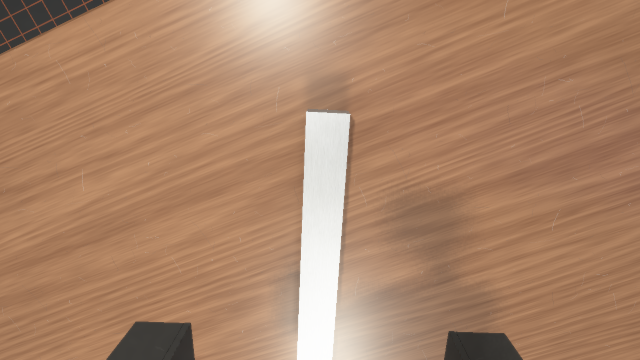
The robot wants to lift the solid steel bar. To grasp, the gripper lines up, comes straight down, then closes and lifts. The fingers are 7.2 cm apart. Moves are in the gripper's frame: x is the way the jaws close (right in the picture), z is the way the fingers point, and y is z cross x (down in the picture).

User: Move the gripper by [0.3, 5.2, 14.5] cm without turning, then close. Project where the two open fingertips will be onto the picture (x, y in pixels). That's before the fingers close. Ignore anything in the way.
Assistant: [276, 256] and [373, 259]

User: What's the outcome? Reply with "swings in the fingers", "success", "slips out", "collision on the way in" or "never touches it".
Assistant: success

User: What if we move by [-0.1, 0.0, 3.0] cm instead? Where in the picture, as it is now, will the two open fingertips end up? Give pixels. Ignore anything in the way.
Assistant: [220, 286] and [413, 292]
